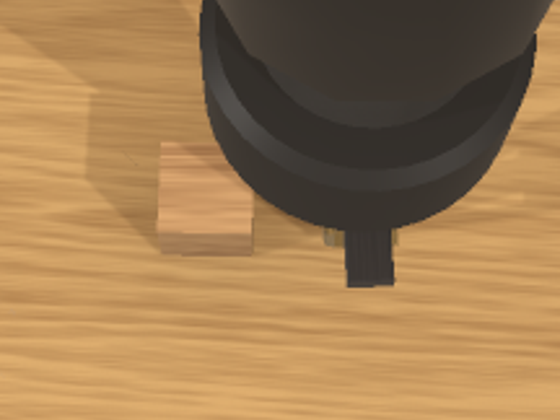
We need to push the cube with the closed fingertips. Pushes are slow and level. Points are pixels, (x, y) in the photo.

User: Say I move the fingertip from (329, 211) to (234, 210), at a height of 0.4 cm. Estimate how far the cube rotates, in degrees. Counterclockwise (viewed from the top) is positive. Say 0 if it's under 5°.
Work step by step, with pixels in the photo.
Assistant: In the photo, it goes mostly left.
The center of mass is at (207, 200). Projected to the push's height, it's at (207, 209).
The push's line passes through the center of mass.
Pushing left, through the center of mass, slides it with almost no turn.
Answer: 0
